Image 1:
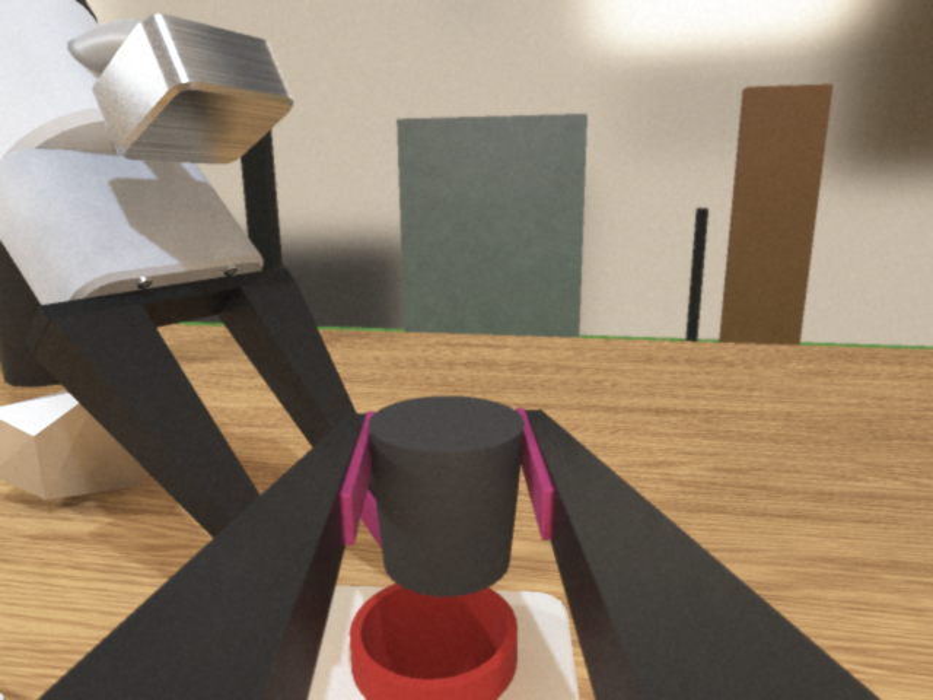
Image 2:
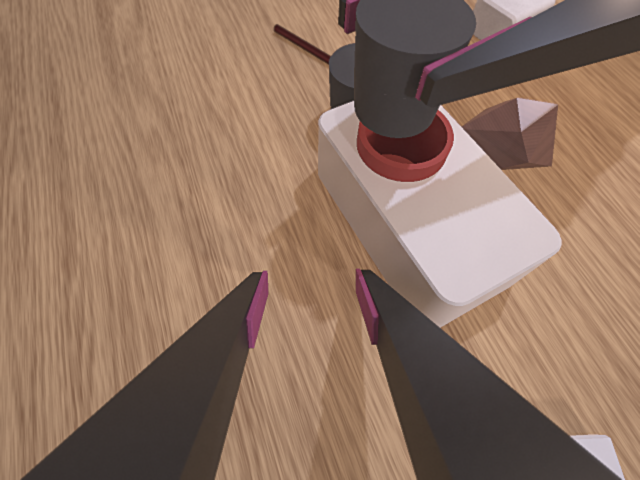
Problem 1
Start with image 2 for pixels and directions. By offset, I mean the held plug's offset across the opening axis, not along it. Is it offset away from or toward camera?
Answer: Toward
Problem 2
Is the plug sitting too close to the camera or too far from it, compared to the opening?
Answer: Too close
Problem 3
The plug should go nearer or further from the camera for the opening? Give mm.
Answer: Further, 3.1 mm.
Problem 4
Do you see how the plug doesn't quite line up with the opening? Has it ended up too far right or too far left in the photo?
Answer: It's ended up too far left.
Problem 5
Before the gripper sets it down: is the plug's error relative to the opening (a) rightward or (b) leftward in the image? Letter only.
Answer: b
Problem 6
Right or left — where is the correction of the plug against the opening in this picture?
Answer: Right
